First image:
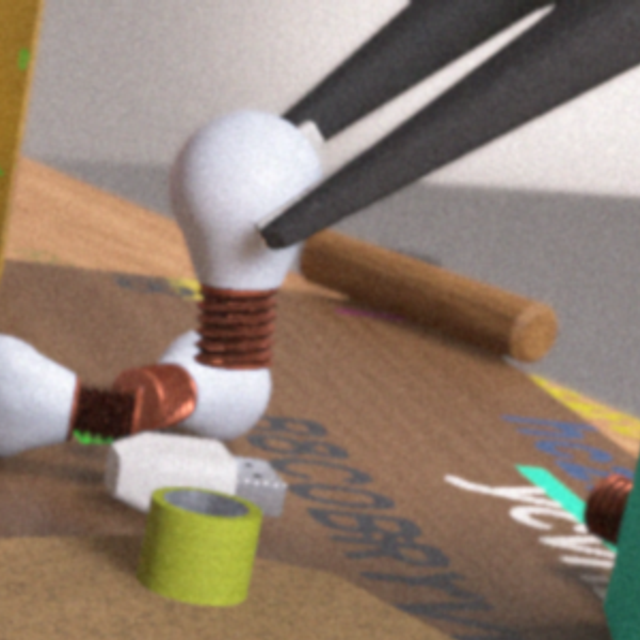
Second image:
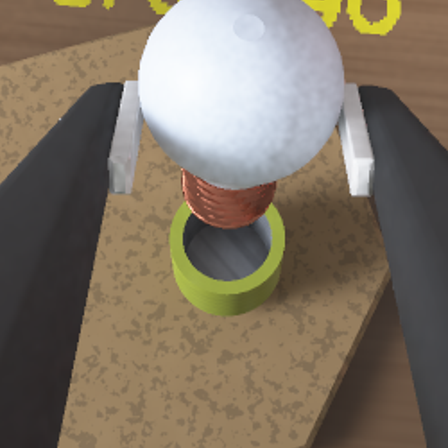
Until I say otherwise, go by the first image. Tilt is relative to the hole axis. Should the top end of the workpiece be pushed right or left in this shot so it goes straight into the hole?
Right.
